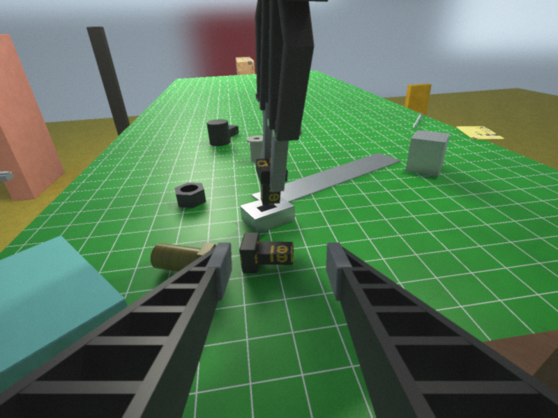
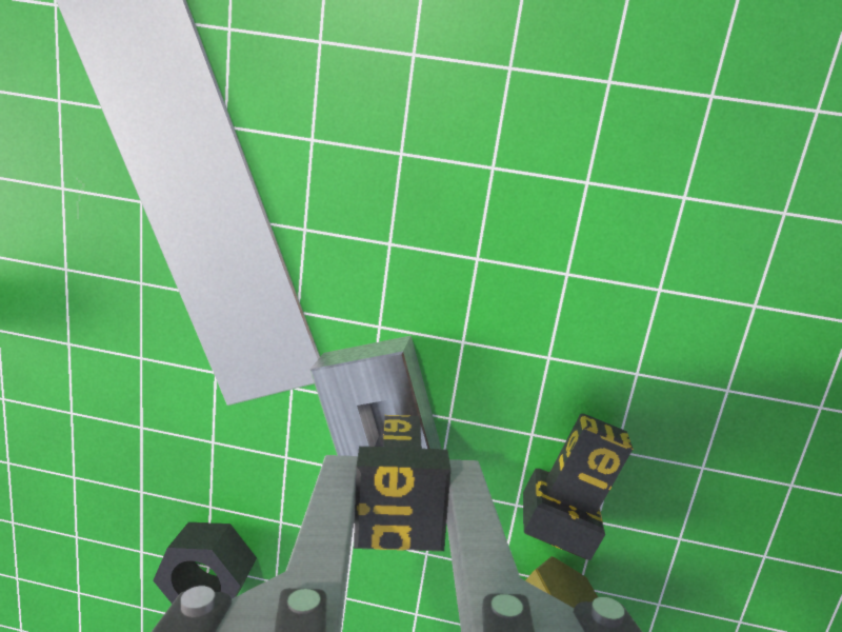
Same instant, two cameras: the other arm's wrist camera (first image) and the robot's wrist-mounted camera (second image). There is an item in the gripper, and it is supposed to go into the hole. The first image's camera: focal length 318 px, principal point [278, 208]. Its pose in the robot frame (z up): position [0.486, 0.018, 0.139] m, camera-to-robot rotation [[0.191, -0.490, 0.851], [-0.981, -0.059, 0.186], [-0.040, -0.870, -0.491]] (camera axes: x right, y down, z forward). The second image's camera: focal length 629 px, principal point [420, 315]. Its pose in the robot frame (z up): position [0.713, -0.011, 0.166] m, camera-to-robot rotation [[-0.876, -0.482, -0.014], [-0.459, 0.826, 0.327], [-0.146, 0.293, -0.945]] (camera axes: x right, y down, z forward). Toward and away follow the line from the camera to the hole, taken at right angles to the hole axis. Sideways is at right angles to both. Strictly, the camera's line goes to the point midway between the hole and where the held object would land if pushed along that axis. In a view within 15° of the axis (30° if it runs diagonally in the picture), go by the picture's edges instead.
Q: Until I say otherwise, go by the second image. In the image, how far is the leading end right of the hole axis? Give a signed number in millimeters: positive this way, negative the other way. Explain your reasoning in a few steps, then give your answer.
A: Leading end at [400, 438], hole at [380, 426]
Gap along the axis ≈ 8.6 mm
Pushed straight in, it lands at [406, 423]
Its miss has a component of 22.3 px right
Scale that way ≈ 3.66 px/mm
Offset = 22.3 / 3.66 = 6.1 mm
Answer: 6.1
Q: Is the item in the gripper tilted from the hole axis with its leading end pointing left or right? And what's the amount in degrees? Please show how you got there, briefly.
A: Leading end at [400, 438]
30 mm back along its center line: [401, 501]
If it were straight, that would be at [375, 505]
The difference has a component of 21.9 px right
At about 4.69 px/mm, that's 21.9 / 4.69 = 4.7 mm
Its tail end leans asin(4.7 / 30) = 9° that way, so its leading end points left
Answer: left, 9 degrees
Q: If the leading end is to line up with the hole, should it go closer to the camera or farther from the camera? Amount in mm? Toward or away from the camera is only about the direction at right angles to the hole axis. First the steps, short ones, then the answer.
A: The second image: leading end at [400, 438], hole at [380, 426]
The first image: leading end at [270, 201], hole at [266, 207]
Let g be the gap along the axis, d the offset away from the second image's camera, and s the offset to the right in the second image
s ≈ 6.1 mm
In the second image it looks 0.7 mm out along the axis: 0.49 g + 0.87 d - 0.03 s = 0.7
In the first image it looks 4.3 mm out along the axis: 0.87 g + 0.07 d - 0.48 s = 4.3
Solving: g = 8.6 mm, d = -3.8 mm
Answer: farther, 3.8 mm
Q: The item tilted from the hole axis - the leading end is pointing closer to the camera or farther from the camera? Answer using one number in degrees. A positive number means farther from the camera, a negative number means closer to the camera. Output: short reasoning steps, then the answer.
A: Leading end at [400, 438]
30 mm back along its center line: [401, 501]
If it were straight, that would be at [375, 505]
The difference has a component of 12.1 px closer to the camera
At about 3.98 px/mm, that's 12.1 / 3.98 = 3.0 mm
Its tail end leans asin(3.0 / 30) = 6° that way, so its leading end points farther from the camera
Answer: 6
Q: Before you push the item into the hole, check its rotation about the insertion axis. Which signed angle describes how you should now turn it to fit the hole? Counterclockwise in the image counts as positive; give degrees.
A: +18°
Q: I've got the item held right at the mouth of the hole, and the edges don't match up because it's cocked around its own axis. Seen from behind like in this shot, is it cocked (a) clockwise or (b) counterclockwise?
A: a
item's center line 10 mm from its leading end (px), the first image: [270, 191]
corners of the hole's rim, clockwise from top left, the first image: [255, 207], [271, 202], [277, 207], [261, 212]
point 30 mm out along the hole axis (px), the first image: [264, 173]
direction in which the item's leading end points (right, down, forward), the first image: [-0.05, 0.78, 0.63]
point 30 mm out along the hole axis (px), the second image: [353, 487]
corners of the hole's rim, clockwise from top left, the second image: [356, 405], [391, 399], [405, 448], [371, 453]
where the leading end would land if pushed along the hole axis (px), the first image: [270, 210]
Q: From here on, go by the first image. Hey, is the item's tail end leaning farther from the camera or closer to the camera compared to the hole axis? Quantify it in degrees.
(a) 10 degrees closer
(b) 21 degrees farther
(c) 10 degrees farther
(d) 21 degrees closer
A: a
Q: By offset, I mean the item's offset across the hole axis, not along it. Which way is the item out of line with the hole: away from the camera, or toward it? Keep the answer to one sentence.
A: It is out of line toward the camera.
